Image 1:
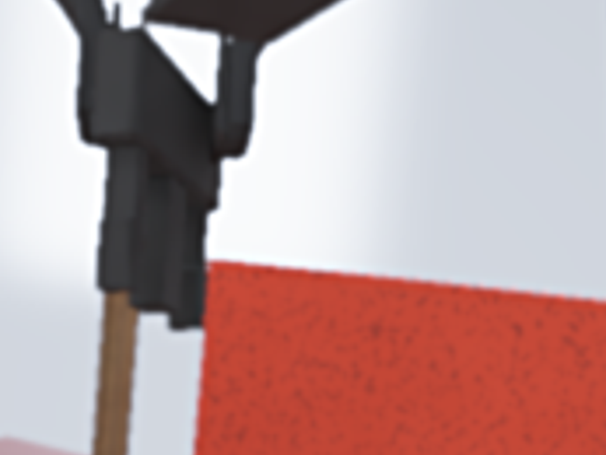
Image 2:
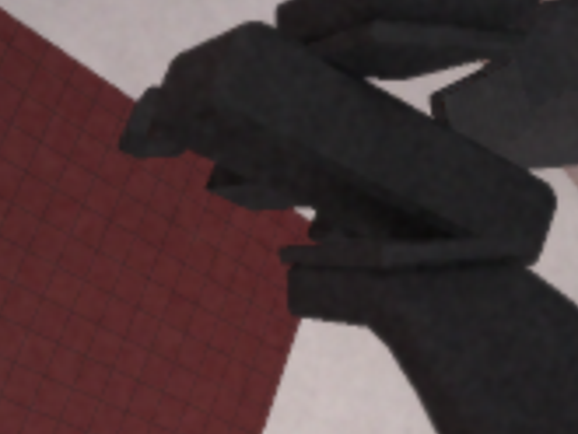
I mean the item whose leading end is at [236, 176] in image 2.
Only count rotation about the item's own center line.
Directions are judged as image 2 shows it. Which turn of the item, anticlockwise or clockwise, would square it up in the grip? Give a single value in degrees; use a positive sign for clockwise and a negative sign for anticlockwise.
-25.6
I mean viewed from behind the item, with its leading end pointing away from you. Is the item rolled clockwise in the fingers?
Yes
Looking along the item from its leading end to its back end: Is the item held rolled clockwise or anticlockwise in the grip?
Anticlockwise
